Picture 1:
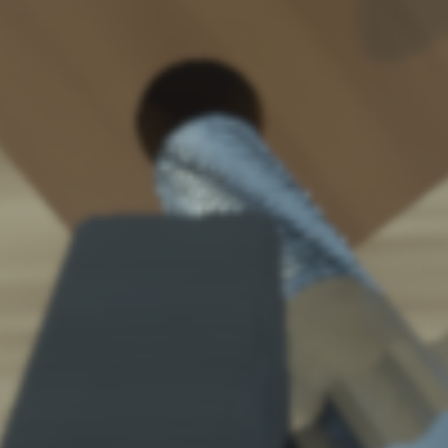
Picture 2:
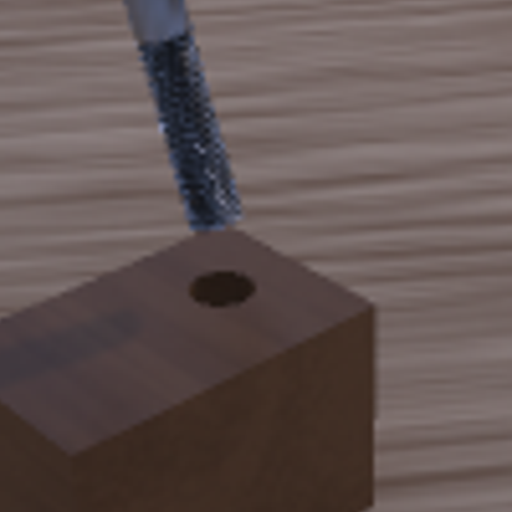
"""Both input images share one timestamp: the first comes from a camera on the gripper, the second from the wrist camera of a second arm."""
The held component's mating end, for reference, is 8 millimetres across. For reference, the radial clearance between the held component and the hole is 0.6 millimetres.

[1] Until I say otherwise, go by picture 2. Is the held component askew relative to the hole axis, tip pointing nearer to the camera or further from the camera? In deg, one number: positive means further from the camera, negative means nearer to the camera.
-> -10

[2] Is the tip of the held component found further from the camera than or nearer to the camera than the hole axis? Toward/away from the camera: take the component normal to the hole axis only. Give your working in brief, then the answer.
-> Tip at (216, 221), hole at (221, 288)
Gap along the axis ≈ 9.6 mm
Pushed straight in, it lands at (219, 282)
Its miss has a component of 6.5 px further from the camera
Scale that way ≈ 3.76 px/mm
Offset = 6.5 / 3.76 = 1.7 mm
So: Further

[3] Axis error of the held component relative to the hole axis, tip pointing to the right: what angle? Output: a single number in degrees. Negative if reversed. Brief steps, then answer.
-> Tip at (216, 221)
30 mm back along its center line: (157, 10)
If it were straight, that would be at (206, 15)
The difference has a component of 49.6 px to the left
At about 7.74 px/mm, that's 49.6 / 7.74 = 6.4 mm
Its rear end leans asin(6.4 / 30) = 12° that way, so its tip points to the right
So: 12

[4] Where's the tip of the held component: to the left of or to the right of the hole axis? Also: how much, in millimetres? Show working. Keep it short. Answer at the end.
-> Tip at (216, 221), hole at (221, 288)
Gap along the axis ≈ 9.6 mm
Pushed straight in, it lands at (219, 282)
Its miss has a component of 2.4 px to the left
Scale that way ≈ 7.32 px/mm
Offset = 2.4 / 7.32 = 0.3 mm
So: Left, 0.3 mm
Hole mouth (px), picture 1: (200, 122)
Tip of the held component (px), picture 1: (210, 171)
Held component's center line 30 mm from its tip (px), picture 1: (351, 367)
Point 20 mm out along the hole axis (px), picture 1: (212, 175)
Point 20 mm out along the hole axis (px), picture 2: (216, 158)
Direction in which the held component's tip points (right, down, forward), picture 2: [0.28, 0.95, 0.17]
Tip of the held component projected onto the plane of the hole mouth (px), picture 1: (205, 146)

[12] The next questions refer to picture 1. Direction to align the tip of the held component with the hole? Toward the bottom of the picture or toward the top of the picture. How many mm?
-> Up, 1.7 mm

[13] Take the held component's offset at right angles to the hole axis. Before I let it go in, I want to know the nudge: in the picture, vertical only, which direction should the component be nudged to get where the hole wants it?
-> Up
